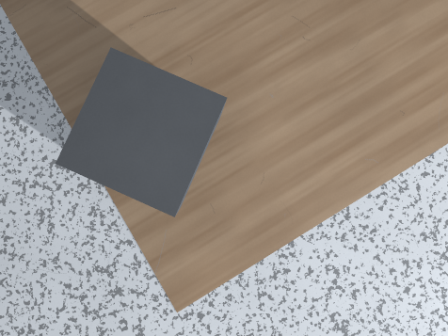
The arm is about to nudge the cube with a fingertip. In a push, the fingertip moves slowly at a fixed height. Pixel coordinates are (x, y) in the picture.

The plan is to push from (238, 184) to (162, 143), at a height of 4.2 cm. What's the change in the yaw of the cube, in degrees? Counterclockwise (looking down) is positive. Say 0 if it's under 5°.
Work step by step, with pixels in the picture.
In the picture, it goes mostly left.
The center of mass is at (149, 136).
The push's line passes through the center of mass.
Pushing left, through the center of mass, slides it with almost no turn.
Answer: 0
